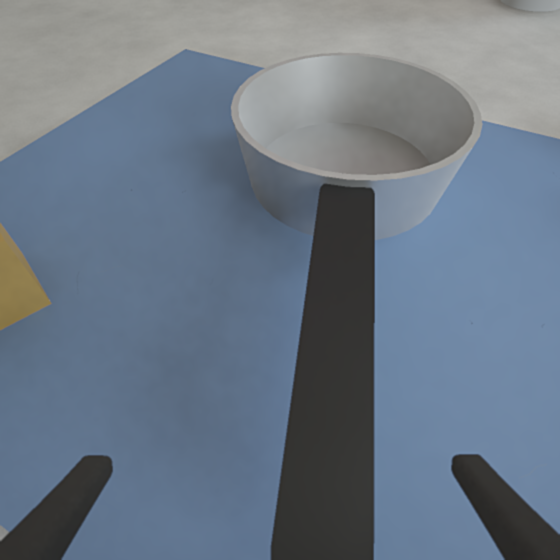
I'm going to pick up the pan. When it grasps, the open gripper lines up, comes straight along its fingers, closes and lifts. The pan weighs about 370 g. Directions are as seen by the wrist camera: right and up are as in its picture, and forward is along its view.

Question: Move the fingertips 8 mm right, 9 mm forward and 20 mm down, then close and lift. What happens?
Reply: It swings in the fingers, since they grip too far from its center of mass.

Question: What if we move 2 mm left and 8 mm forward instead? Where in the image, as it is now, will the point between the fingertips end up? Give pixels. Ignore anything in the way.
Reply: [271, 448]
